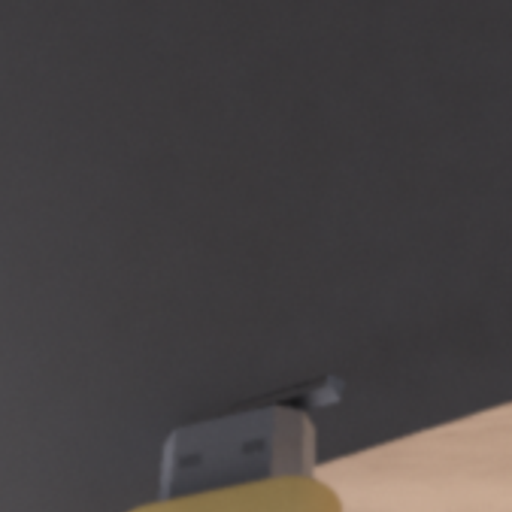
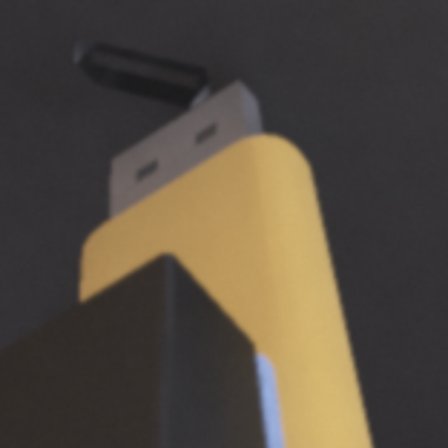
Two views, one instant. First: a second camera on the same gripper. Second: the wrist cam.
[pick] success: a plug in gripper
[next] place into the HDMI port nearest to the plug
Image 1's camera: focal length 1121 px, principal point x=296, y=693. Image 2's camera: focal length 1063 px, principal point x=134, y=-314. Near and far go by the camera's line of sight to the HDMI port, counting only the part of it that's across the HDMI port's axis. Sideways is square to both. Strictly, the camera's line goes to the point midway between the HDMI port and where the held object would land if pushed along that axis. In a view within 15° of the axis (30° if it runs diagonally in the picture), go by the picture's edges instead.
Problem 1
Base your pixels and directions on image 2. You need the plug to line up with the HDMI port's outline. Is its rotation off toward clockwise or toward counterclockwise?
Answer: It's off toward counterclockwise.

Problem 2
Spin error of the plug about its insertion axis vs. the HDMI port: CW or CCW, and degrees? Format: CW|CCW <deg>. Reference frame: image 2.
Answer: CCW 31

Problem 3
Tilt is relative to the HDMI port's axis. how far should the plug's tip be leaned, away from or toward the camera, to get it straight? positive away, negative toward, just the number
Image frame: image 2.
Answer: -16°

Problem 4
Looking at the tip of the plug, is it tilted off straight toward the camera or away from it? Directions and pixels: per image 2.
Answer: Away

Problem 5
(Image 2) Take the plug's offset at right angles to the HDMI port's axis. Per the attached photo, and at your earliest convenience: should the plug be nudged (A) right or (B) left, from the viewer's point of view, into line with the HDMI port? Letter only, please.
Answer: B

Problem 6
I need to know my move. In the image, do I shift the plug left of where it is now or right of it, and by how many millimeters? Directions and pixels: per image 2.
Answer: Left of it, 6.8 mm

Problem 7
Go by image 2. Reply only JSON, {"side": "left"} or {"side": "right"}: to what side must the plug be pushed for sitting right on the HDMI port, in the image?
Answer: {"side": "left"}

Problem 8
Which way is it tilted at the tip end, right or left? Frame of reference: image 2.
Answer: left

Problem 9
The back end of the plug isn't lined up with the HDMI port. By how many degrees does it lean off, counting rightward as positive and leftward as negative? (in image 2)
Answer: +24°

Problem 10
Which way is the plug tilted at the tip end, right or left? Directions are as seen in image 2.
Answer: Left
